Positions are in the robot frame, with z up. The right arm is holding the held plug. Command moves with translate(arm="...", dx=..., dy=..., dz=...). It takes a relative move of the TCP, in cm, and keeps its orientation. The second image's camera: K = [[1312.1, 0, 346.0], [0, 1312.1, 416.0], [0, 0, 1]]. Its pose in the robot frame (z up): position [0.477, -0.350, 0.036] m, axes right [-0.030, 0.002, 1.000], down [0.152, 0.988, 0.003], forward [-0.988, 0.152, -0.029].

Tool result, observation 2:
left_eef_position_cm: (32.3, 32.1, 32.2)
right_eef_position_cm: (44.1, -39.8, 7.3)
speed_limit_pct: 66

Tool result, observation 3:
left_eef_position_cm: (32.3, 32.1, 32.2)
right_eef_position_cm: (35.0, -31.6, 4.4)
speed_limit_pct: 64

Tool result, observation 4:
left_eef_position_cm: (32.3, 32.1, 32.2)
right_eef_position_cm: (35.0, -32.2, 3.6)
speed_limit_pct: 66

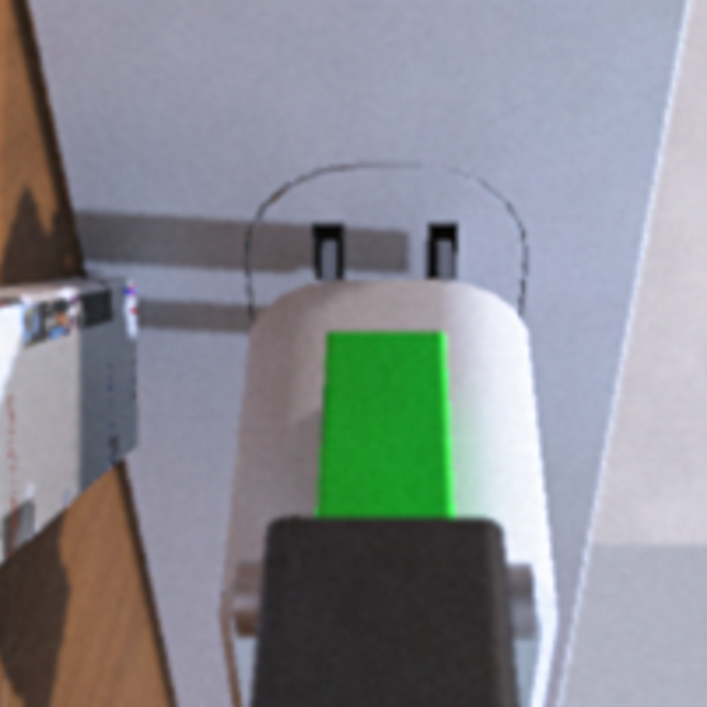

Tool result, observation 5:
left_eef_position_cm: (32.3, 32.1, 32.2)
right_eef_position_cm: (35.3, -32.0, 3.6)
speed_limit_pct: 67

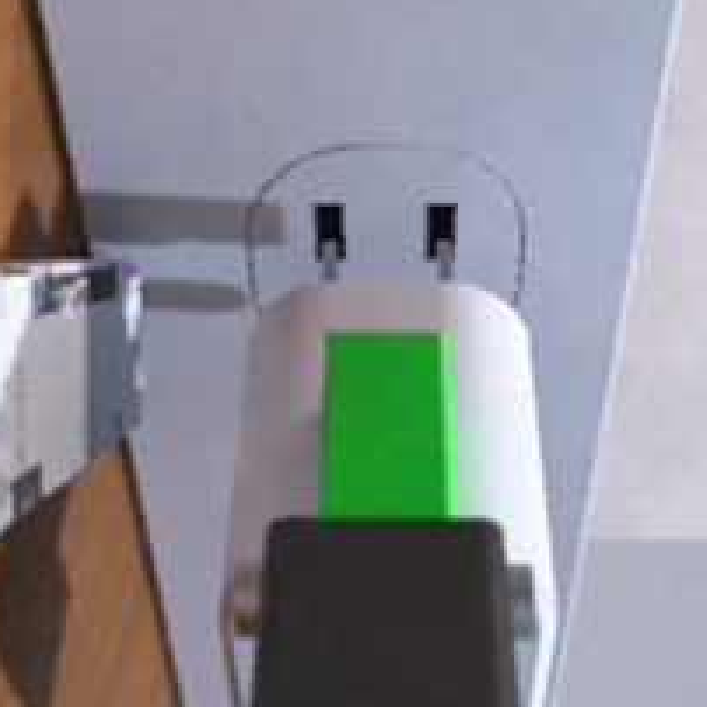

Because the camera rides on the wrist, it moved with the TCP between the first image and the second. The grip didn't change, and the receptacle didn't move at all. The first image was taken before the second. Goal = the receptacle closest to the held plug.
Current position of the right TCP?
(35.3, -32.0, 3.6)
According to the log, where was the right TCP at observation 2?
(44.1, -39.8, 7.3)
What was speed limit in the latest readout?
67%
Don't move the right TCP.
translate(arm="right", dx=0.0, dy=0.0, dz=0.0)
